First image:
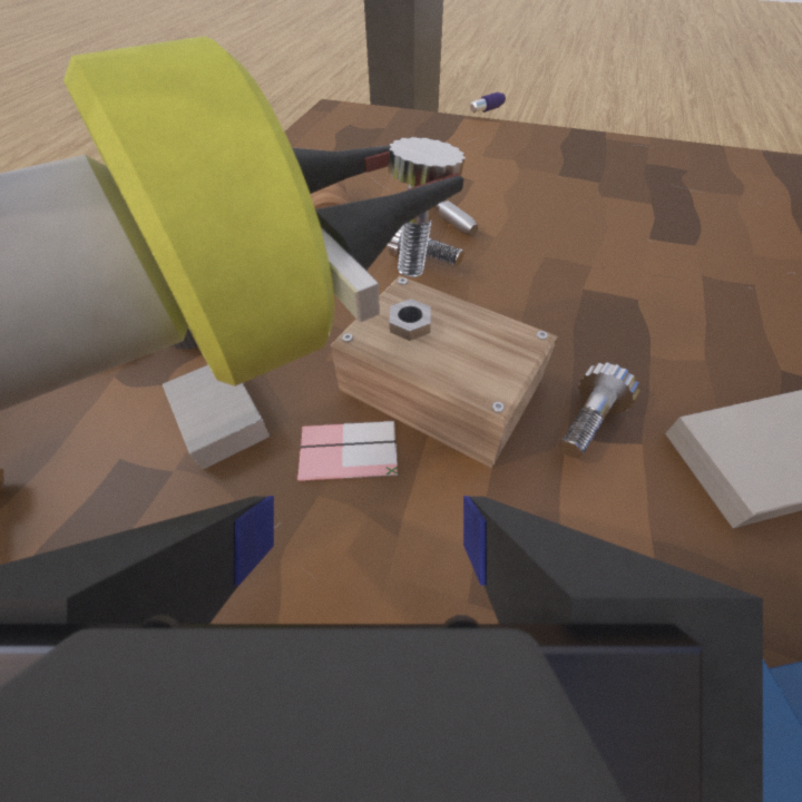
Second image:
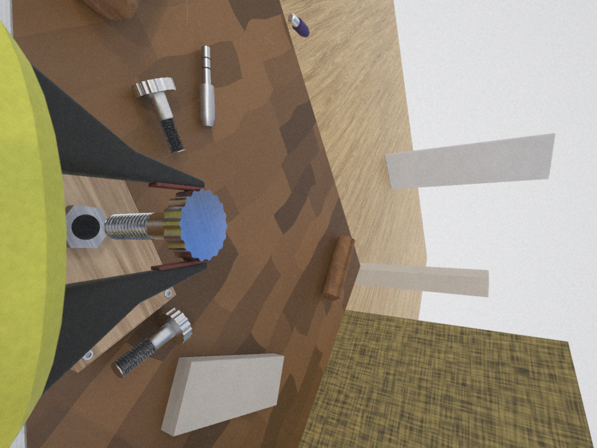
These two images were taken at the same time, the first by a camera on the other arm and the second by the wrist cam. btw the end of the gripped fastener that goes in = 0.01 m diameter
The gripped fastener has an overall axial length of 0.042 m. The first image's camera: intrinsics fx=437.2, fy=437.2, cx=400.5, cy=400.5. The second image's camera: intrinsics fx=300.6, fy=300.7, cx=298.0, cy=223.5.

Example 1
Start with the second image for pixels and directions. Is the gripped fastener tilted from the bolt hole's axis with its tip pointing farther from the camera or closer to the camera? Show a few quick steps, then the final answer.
If it were straight, the gripped fastener would be seen about 28° from end-on
It's seen about 37° from end-on
Its tail end leans 37 - 28 = 9° farther from the camera, so its tip points closer to the camera
So: Closer
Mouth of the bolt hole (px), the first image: (410, 314)
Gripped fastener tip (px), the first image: (410, 270)
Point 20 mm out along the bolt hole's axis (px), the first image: (410, 275)
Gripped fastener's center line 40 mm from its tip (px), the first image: (426, 159)
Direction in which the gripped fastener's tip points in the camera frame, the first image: [-0.11, 0.67, 0.74]
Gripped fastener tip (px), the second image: (115, 226)
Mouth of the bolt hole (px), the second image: (86, 227)
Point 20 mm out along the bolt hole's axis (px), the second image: (112, 227)
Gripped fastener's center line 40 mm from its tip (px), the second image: (200, 225)
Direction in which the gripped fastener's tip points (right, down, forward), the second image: [-0.93, 0.02, 0.37]
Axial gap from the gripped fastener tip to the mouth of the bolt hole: 22.2 mm
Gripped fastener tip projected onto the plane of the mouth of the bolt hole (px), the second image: (86, 227)
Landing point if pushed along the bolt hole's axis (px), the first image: (410, 314)
